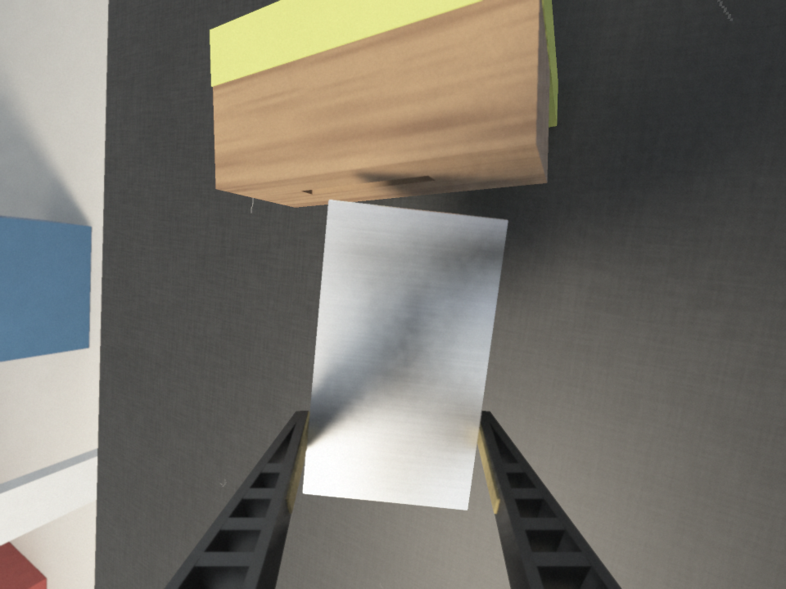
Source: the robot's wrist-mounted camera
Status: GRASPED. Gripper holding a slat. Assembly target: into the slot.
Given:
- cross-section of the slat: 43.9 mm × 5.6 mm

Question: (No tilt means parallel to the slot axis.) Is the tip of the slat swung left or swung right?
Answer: It's swung right.
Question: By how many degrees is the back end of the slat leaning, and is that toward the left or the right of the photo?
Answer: 6°, toward the left.
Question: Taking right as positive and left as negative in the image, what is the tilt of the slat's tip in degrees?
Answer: 6°
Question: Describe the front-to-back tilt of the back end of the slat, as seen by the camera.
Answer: Leaning away from the camera
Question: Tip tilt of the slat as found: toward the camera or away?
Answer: As found, the tip is tilted 3° toward the camera.
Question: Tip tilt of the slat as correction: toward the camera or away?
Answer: As correction, the tip should be tilted 3° away from the camera.
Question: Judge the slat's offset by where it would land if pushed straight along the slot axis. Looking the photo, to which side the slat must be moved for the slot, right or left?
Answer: Left
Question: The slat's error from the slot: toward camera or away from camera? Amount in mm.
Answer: Toward camera, 22 mm.
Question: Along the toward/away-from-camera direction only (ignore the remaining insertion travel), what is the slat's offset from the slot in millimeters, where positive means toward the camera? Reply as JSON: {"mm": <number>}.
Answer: {"mm": 22}
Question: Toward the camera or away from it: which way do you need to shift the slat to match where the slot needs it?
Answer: Away
